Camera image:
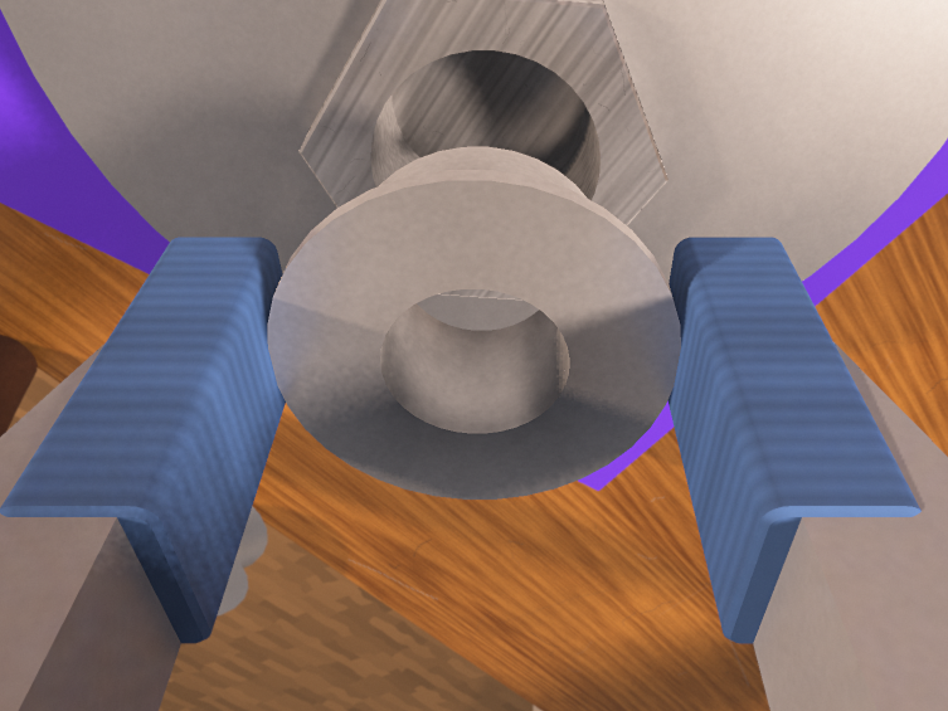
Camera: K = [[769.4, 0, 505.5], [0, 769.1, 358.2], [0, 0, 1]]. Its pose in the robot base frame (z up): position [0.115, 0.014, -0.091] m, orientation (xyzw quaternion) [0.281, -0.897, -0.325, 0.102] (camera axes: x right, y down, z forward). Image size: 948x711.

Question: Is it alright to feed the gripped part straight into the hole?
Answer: Yes. It's lined up and straight, so guide it straight in.
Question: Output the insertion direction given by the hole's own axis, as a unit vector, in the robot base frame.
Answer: [0.00, 0.00, -1.00]
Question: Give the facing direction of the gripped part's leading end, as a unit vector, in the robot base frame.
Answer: [0.00, 0.00, -1.00]
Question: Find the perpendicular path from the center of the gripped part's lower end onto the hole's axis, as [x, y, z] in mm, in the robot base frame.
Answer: [0.0, -0.3, 0.0]
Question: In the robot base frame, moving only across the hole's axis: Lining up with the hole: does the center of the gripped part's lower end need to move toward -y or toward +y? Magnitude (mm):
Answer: 0.3 mm -y
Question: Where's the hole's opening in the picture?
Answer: (485, 167)
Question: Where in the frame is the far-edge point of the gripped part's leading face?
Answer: (475, 364)
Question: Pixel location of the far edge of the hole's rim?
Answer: (481, 264)
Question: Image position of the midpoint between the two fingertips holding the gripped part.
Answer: (477, 302)
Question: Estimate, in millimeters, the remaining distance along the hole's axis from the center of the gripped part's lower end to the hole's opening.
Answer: 25.9 mm
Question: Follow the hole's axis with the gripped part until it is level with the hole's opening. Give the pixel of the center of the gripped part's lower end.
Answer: (484, 168)
